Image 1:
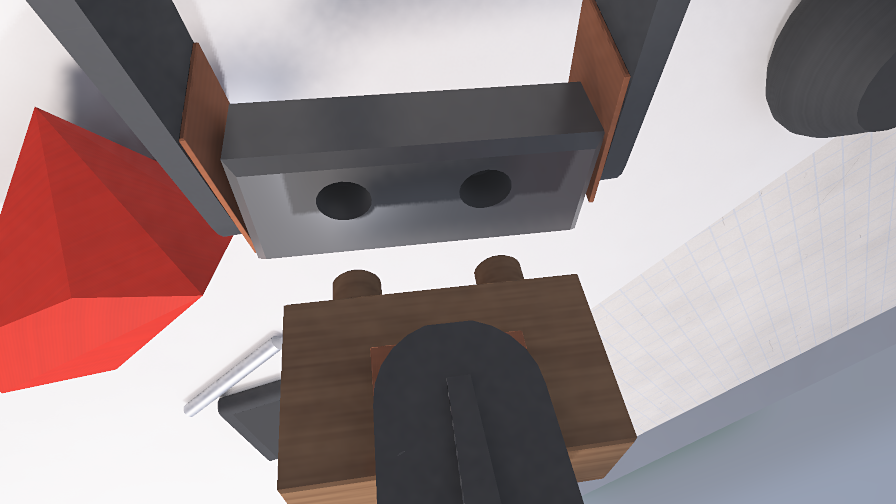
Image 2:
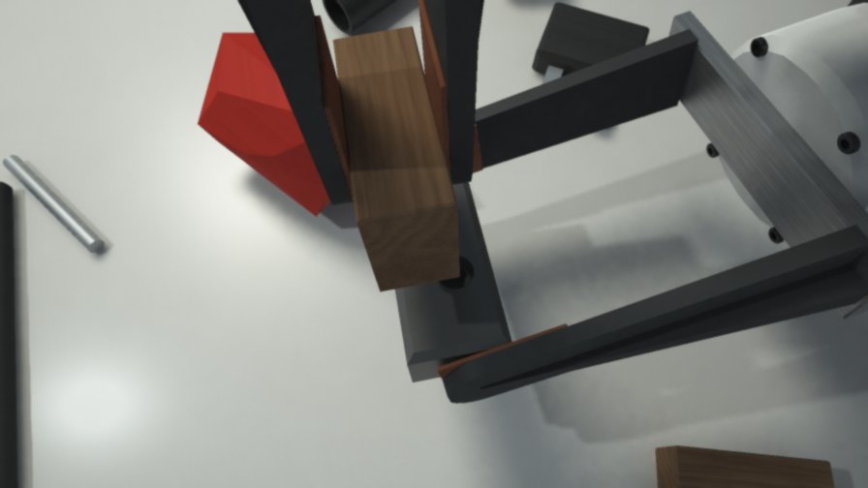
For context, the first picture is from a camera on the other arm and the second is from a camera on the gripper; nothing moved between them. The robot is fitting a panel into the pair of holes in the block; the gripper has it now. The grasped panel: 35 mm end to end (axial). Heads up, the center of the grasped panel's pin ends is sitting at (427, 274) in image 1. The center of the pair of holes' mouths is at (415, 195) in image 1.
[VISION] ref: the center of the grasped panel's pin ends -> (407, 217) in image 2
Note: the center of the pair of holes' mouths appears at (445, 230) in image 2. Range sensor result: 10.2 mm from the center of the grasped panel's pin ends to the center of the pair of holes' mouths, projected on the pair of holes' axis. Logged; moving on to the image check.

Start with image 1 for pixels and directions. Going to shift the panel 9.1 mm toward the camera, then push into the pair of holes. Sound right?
Yes. It's already straight, so go ahead.

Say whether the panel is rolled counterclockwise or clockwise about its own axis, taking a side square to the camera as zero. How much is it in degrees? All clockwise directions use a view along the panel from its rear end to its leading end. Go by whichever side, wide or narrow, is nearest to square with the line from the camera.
clockwise, 6 degrees

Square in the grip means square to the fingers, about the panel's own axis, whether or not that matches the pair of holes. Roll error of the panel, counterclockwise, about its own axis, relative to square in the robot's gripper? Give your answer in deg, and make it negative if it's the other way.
1
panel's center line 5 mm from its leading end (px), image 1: (431, 298)
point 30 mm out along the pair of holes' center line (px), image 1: (441, 351)
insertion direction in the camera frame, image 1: [-0.15, -0.78, 0.61]
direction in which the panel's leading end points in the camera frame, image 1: [-0.15, -0.78, 0.61]
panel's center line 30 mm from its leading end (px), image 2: (391, 130)
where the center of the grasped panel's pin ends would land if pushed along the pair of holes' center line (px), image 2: (411, 239)
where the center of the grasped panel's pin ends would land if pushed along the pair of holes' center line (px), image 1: (420, 229)
